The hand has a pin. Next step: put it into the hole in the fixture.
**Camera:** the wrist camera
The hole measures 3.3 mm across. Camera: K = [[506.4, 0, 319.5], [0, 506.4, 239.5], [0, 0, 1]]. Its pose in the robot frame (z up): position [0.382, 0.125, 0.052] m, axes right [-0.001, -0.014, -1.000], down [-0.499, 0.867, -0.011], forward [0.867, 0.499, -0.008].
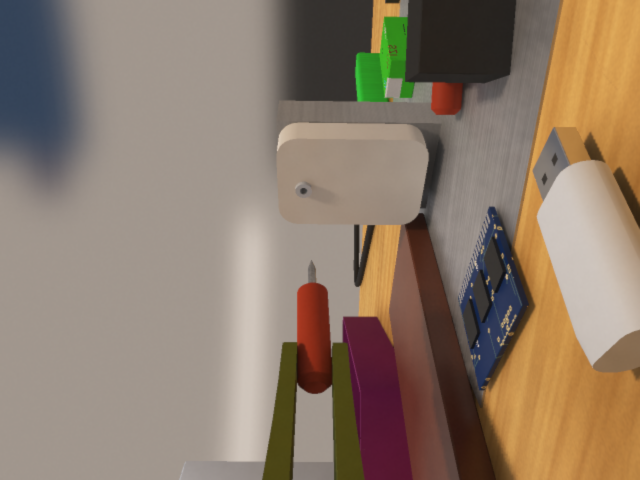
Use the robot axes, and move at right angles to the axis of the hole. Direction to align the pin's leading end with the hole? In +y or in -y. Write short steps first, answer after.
Move right ≈ -4.0 mm, along [0.01, 0.03, -1.00]
Move away from the camera ≈ -3.6 mm, along [0.18, 0.98, 0.03]
y: -4.0 × 0.03 + -3.6 × 0.98 = -3.6 mm
Answer: -y
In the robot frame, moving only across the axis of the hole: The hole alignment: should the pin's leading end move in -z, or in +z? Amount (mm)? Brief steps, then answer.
Move right ≈ -4.0 mm, along [0.01, 0.03, -1.00]
Move away from the camera ≈ -3.6 mm, along [0.18, 0.98, 0.03]
z: -4.0 × -1.0 + -3.6 × 0.03 = 3.9 mm
Answer: +z, 3.9 mm
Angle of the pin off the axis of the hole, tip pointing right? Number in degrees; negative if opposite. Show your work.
Tip at (311, 260)
50 mm back along its center line: (315, 377)
If it were straight, that would be at (309, 375)
The difference has a component of 6.1 px right
At about 3.36 px/mm, that's 6.1 / 3.36 = 1.8 mm
Its rear end leans asin(1.8 / 50) = 2° that way, so its tip points left
Answer: -2
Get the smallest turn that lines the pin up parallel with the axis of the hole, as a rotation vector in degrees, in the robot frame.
[0, 2, 2]
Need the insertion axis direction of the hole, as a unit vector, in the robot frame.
[0.98, -0.18, 0.00]
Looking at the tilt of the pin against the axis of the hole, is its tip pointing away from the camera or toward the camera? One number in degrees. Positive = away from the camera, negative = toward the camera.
-1
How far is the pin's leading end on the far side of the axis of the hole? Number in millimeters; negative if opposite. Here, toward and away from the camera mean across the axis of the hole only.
3.6
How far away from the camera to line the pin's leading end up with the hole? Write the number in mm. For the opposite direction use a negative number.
-3.6
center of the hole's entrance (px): (303, 191)
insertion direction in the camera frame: [0.00, -0.65, 0.76]
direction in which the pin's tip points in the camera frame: [-0.03, -0.67, 0.74]
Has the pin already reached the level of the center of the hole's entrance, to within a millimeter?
no
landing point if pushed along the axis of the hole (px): (312, 198)
